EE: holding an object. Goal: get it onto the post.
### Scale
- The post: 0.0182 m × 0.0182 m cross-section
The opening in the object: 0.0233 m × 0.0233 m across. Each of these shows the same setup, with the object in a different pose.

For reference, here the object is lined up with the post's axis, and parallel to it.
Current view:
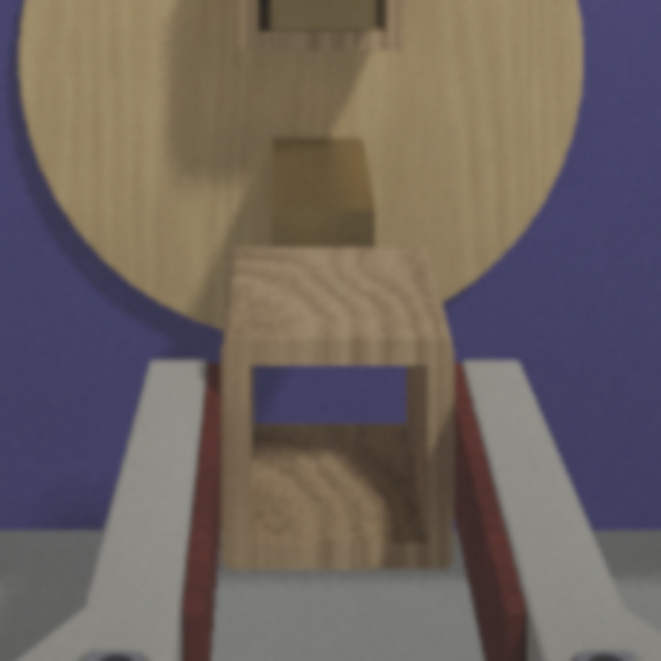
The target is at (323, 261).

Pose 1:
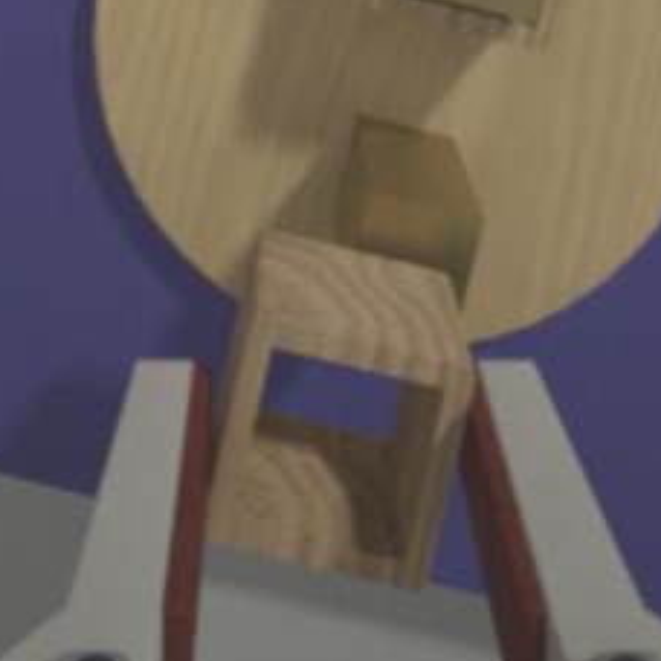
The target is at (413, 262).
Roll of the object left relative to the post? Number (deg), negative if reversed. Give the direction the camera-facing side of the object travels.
+1

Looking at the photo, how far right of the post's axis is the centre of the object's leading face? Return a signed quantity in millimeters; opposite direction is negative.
-14

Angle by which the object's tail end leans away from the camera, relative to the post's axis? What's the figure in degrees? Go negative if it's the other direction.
0

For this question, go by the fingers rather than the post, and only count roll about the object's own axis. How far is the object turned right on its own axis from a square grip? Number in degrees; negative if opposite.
+13

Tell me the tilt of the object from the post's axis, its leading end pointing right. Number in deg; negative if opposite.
+1

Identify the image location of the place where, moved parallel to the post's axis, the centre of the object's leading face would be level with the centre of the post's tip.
(331, 338)

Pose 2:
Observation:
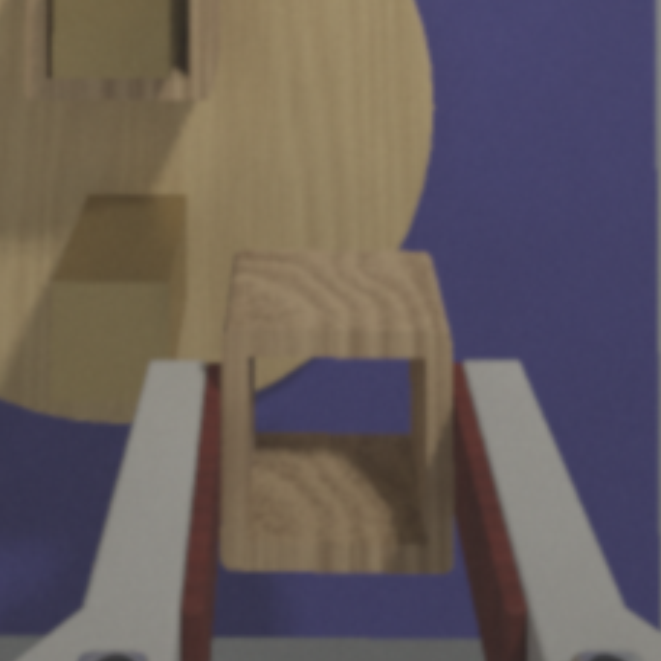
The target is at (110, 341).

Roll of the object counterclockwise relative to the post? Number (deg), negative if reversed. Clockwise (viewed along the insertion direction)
0

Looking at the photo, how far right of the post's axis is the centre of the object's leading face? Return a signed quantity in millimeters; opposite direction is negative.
+34

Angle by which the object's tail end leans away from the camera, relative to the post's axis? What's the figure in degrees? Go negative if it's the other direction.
-2

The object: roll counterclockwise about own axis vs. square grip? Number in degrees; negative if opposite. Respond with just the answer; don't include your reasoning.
0

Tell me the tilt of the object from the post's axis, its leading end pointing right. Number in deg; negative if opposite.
+1

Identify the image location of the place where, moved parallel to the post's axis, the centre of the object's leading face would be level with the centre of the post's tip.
(331, 344)

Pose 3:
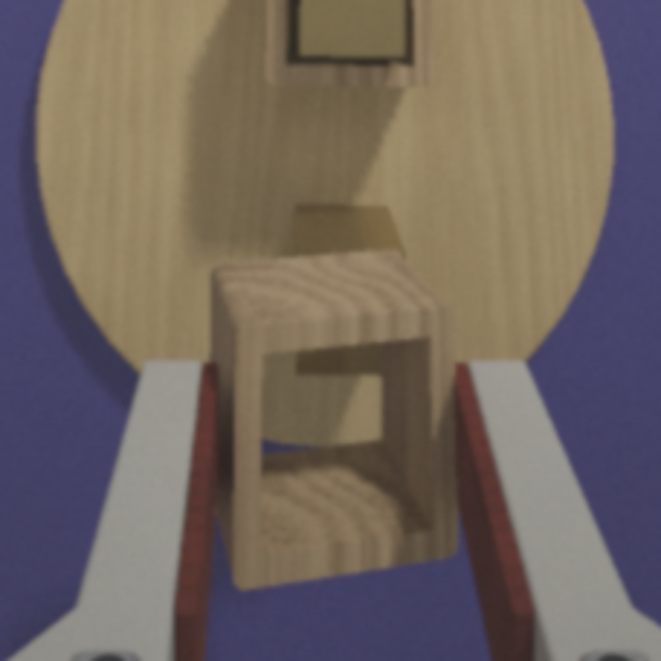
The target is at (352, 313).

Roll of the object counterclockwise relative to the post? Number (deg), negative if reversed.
+1

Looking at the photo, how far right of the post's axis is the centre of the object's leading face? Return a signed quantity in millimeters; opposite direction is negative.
-8

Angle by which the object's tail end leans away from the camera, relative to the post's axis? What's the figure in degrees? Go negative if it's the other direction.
+4

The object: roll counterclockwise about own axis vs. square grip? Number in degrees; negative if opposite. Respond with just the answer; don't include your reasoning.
0

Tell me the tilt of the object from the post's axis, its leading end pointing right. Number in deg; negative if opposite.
-12

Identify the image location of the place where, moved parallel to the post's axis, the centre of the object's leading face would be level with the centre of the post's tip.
(305, 326)

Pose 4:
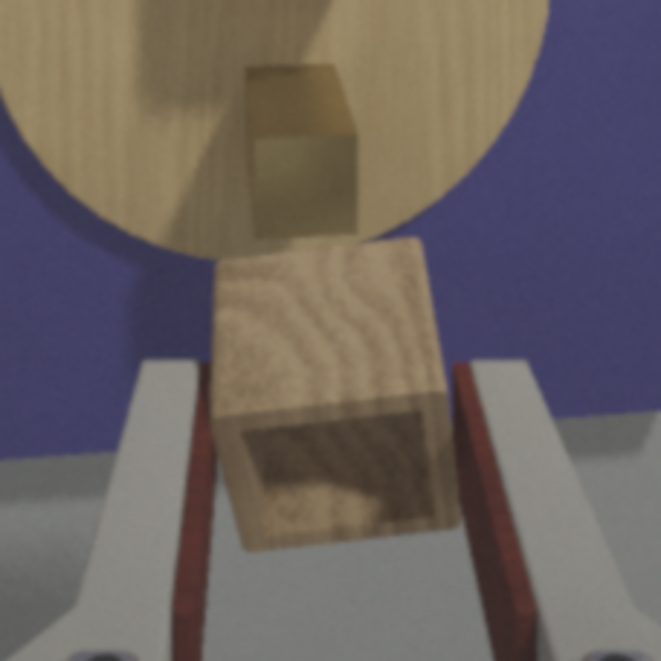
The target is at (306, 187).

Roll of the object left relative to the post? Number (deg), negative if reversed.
+9

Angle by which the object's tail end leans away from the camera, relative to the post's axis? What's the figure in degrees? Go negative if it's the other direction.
+19

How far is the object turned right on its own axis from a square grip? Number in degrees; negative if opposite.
-8

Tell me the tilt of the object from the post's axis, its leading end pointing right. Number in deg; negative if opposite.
+7

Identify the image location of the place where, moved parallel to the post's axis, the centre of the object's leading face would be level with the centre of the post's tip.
(308, 220)

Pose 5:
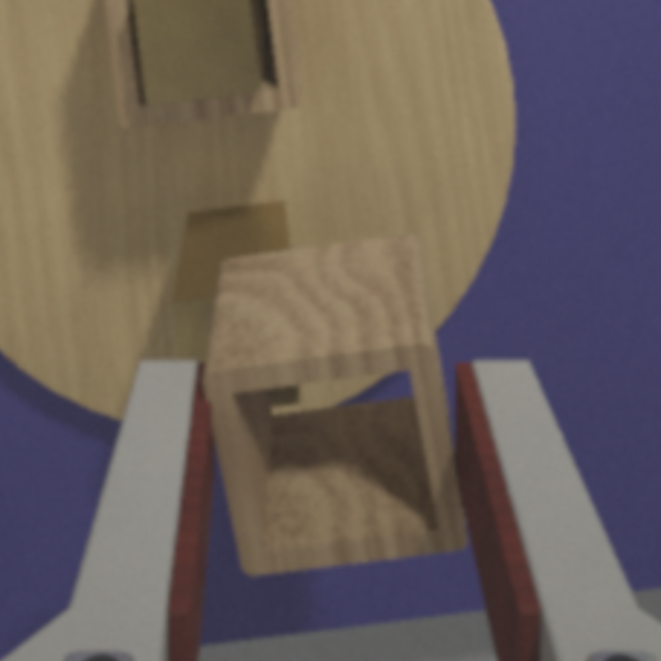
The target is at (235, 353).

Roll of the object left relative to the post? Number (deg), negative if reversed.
+3

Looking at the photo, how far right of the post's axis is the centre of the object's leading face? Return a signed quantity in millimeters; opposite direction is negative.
+15

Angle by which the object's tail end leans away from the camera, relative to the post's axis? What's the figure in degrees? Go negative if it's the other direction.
+8

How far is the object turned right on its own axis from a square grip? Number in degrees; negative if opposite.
-10

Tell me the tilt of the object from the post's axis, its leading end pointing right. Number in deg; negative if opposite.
+2

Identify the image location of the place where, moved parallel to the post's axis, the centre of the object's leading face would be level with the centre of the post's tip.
(332, 312)

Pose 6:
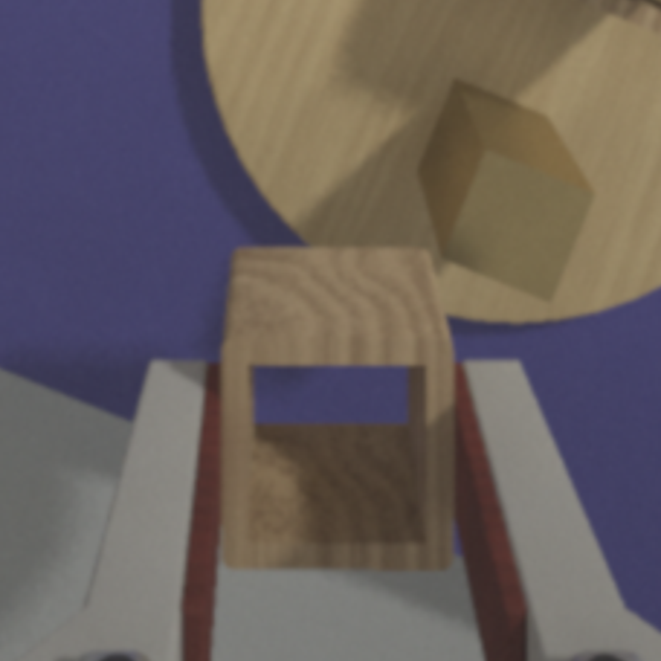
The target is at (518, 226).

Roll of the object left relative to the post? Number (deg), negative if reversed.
+22

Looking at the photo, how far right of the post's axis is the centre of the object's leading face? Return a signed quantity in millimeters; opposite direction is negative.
-32

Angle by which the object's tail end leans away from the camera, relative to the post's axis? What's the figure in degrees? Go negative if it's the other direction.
0

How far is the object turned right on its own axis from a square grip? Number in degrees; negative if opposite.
0

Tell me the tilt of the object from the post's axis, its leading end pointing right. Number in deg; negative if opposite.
0

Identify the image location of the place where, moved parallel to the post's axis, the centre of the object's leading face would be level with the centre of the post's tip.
(330, 339)
